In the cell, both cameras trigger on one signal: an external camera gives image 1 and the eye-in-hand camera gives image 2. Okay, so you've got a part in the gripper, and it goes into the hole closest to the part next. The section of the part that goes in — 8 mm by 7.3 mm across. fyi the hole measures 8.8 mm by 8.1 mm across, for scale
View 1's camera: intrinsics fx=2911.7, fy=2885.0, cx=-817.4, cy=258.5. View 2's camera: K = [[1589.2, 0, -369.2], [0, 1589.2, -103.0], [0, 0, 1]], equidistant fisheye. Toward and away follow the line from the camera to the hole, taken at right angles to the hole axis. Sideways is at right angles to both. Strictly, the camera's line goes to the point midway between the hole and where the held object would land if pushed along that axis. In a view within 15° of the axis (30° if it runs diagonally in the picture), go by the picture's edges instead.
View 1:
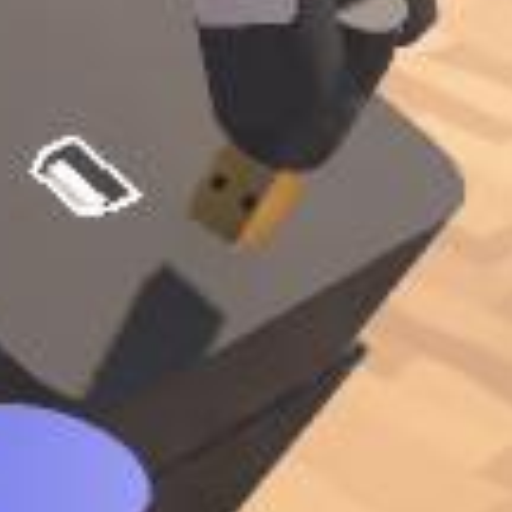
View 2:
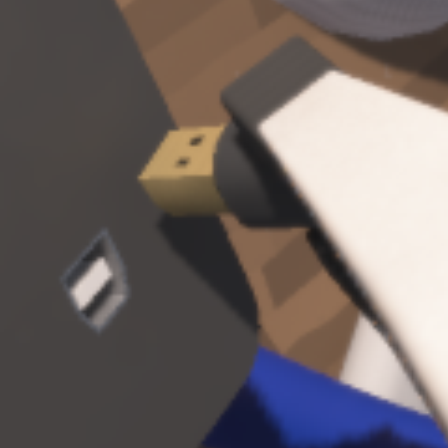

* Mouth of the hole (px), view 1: (80, 178)
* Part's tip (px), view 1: (225, 218)
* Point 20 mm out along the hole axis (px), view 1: (170, 44)
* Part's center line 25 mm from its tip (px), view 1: (336, 35)
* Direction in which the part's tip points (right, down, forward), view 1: [-0.19, 0.71, 0.68]
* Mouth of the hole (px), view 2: (98, 284)
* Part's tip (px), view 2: (168, 176)
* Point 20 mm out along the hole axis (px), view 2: (239, 277)
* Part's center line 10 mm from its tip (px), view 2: (233, 172)
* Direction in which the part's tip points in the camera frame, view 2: [-0.48, 0.17, 0.86]
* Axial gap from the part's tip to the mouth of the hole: 4.6 mm
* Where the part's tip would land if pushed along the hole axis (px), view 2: (138, 180)
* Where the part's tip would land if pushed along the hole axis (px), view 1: (204, 247)
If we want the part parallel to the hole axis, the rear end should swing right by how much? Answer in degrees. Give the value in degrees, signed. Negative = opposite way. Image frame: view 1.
4
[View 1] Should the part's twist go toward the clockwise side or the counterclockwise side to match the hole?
clockwise
